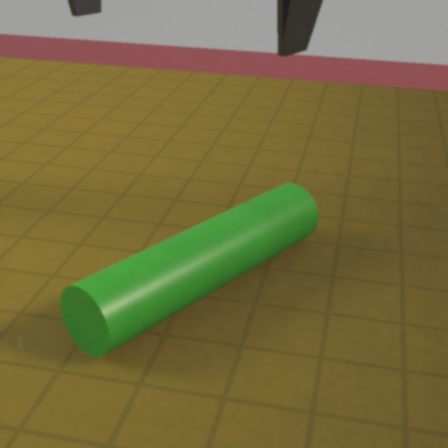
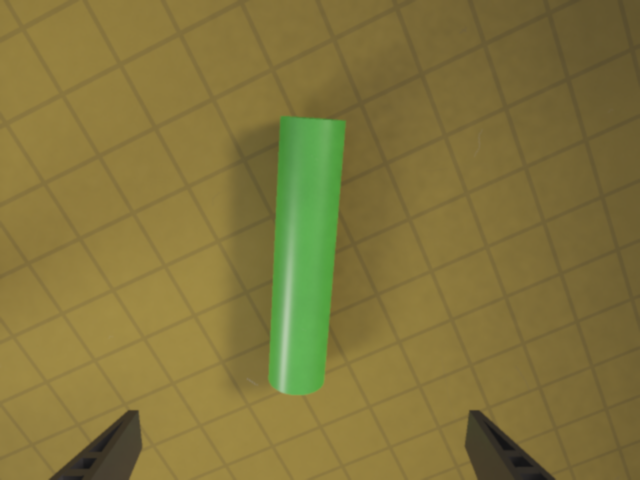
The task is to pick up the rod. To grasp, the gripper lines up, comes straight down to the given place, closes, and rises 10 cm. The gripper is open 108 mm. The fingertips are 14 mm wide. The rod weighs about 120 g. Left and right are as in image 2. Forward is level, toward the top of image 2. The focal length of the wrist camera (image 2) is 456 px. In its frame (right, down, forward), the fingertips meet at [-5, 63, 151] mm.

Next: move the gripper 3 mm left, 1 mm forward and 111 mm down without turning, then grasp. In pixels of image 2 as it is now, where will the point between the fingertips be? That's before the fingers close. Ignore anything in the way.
[301, 293]

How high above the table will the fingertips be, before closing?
22 mm

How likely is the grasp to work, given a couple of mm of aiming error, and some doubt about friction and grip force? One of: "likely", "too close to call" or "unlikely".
too close to call

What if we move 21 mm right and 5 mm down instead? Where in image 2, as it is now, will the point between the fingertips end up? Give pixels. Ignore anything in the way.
[367, 417]

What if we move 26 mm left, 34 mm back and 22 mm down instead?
[241, 465]

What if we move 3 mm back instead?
[305, 437]

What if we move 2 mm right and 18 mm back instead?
[310, 472]

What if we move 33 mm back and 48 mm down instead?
[306, 418]

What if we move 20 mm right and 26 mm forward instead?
[368, 359]

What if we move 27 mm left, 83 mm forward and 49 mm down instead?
[234, 160]
